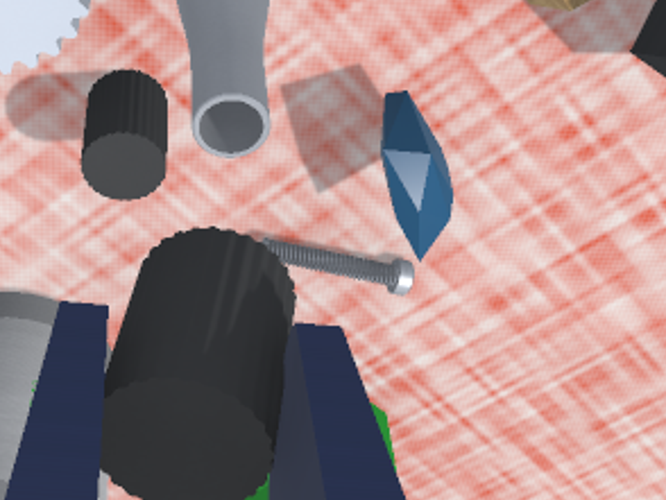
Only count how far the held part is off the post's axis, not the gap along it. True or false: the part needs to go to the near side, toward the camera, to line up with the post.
False

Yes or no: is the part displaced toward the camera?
Yes

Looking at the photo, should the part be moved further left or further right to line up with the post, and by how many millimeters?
Further right, 3.0 mm

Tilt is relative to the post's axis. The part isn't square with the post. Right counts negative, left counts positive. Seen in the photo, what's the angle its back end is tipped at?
9°

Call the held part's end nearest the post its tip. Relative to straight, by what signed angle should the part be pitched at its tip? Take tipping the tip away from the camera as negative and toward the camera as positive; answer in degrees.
+5°

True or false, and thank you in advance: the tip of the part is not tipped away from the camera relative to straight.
False
